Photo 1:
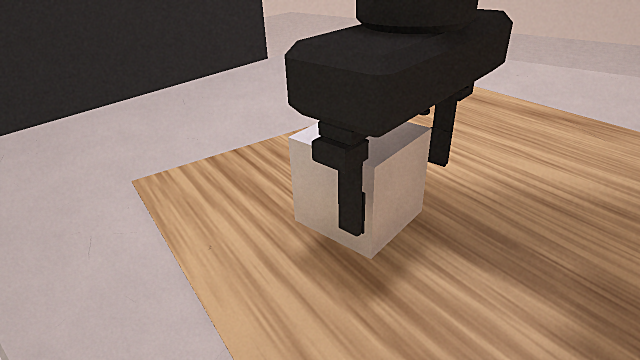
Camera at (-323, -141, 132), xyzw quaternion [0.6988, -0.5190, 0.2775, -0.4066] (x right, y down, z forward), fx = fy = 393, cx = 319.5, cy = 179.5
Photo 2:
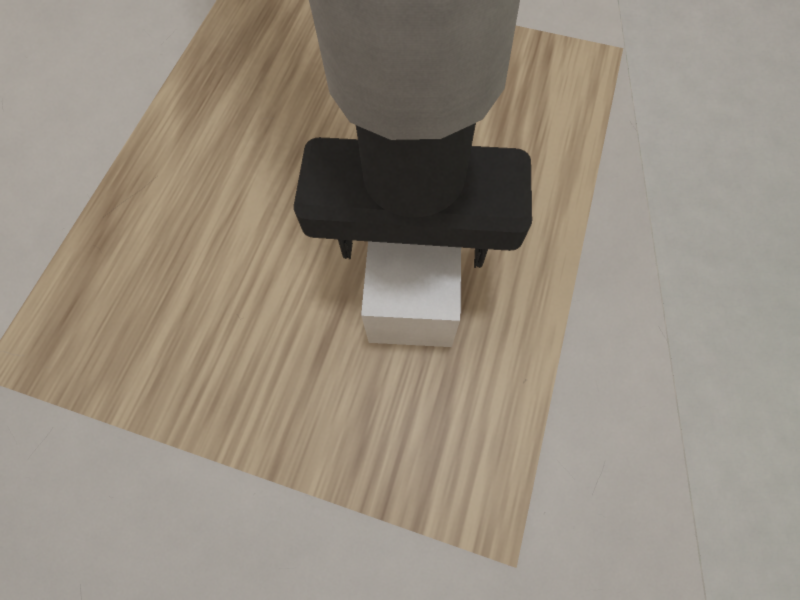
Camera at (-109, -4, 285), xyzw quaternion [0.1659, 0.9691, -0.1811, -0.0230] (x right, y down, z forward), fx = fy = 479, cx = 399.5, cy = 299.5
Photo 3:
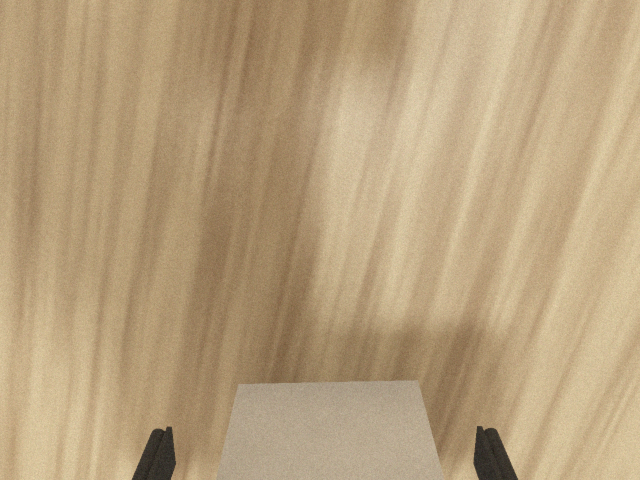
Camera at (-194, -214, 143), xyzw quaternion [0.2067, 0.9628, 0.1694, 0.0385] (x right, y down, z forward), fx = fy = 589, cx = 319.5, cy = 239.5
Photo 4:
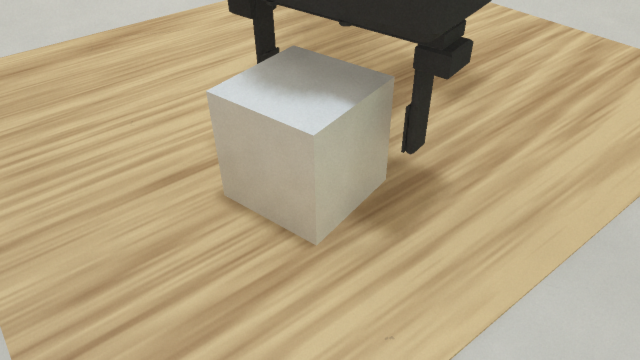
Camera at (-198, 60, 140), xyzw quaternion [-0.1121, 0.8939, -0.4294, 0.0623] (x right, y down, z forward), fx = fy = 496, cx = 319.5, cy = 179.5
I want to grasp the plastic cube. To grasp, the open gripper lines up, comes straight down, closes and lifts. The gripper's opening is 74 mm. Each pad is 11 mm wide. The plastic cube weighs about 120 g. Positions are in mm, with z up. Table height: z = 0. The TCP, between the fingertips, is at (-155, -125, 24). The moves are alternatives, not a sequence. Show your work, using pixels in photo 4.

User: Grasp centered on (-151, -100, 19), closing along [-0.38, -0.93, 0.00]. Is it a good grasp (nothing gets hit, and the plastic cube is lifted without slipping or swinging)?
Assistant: Open fingertips: (253, 205) and (363, 118)
Their height above the table: 19 mm
Way in: clear.
The fingers overlap it by 32 mm from their tips.
Width at the pads: 50 mm
Once gripped, the pads press on it head-on.
Weight: about 120 g
Center of mass: (304, 139), 5 mm horizontally from the middle of where it's gripped
The pads can hold that.
Answer: Yes.

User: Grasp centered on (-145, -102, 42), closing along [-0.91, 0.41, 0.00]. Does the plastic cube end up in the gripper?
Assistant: Open fingertips: (231, 77) and (376, 136)
Their height above the table: 42 mm
Way in: clear.
The fingers overlap it by 9 mm from their tips.
Width at the pads: 50 mm
Once gripped, the pads press on it head-on.
Weight: about 120 g
Center of mass: (304, 139), 2 mm horizontally from the middle of where it's gripped
The pads can hold that.
Answer: Yes.

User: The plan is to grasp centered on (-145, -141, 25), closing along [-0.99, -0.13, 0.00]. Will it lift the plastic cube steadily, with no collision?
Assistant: Open fingertips: (247, 91) and (403, 98)
Their height above the table: 25 mm
Way in: clear.
The fingers overlap it by 26 mm from their tips.
They meet a corner or a slope.
That's too steep for friction to hold.
Answer: No
